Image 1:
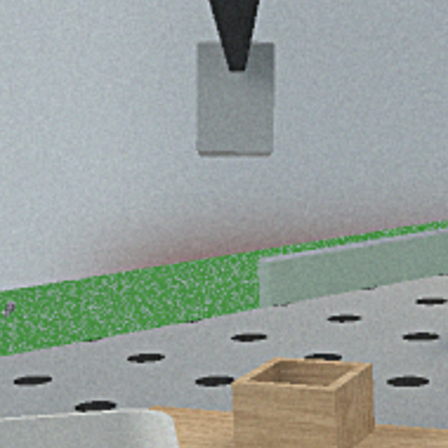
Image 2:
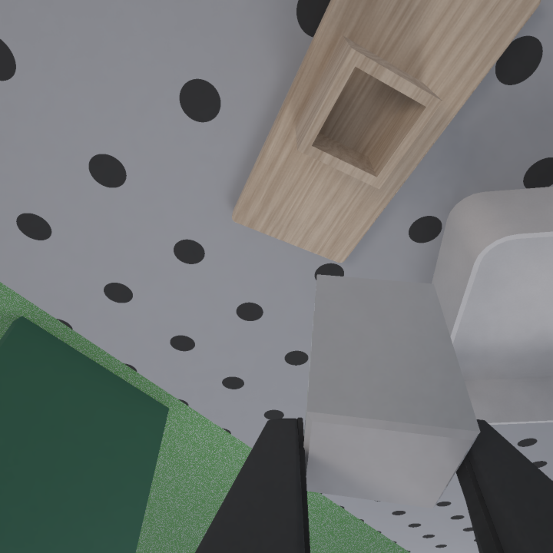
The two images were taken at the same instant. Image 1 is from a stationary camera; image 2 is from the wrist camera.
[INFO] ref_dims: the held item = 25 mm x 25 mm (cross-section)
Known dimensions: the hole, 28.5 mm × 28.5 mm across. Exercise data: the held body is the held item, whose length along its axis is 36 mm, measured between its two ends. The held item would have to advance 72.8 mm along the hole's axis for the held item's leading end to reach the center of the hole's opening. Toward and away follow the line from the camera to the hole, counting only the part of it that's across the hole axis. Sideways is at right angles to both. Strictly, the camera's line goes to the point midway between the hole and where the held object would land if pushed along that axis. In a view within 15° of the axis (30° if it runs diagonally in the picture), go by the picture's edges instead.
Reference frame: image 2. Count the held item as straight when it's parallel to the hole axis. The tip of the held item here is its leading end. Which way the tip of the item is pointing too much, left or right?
It points too much to the right.

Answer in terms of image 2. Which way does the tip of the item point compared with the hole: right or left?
Right

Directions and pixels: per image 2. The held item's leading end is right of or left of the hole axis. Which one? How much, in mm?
left, 17.3 mm

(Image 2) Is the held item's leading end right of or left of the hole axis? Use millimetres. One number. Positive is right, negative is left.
-17.3

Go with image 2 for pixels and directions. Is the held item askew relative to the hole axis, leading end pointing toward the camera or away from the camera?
away

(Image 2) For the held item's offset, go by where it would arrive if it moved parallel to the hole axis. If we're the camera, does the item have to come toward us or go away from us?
toward us

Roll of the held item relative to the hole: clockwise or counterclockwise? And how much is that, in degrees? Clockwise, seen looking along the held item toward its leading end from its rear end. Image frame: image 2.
counterclockwise, 26 degrees

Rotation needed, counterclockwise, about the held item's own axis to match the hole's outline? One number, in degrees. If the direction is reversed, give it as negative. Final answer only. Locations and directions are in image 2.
-26
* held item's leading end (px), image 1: (234, 155)
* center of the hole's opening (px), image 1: (303, 372)
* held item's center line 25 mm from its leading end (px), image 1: (235, 79)
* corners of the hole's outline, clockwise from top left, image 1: (246, 380), (280, 360), (358, 365), (327, 386)
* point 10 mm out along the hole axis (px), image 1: (302, 343)
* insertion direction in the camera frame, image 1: [0.05, 0.98, 0.18]
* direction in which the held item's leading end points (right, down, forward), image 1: [-0.01, 1.00, 0.06]
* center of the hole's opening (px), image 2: (367, 126)
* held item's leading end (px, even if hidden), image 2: (365, 317)
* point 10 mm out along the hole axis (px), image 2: (372, 137)
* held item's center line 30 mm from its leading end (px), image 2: (375, 433)
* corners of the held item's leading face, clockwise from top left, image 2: (321, 275), (427, 284), (405, 355), (314, 345)
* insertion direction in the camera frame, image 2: [0.00, -0.66, 0.75]
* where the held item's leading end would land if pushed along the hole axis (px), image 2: (332, 178)
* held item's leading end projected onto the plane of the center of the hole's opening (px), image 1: (244, 368)
